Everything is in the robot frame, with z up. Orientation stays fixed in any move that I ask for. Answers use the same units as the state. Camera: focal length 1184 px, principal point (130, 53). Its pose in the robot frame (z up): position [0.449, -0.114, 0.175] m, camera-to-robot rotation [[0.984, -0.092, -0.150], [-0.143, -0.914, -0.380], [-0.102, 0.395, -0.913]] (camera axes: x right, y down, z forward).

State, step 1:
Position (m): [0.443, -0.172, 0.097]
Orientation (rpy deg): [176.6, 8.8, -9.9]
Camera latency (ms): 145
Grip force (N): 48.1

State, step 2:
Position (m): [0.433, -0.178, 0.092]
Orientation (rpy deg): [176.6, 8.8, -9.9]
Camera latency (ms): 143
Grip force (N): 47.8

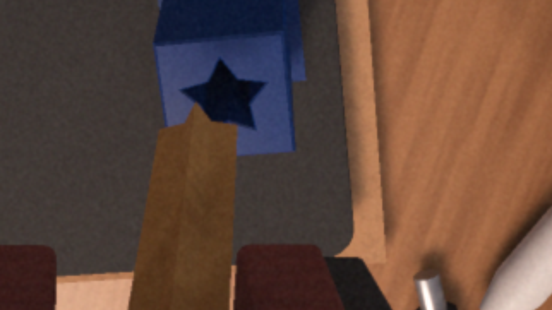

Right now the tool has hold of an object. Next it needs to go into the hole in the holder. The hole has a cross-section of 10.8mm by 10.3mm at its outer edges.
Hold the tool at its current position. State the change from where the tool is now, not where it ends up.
[0.000, 0.000, 0.000]
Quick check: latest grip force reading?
47.8 N
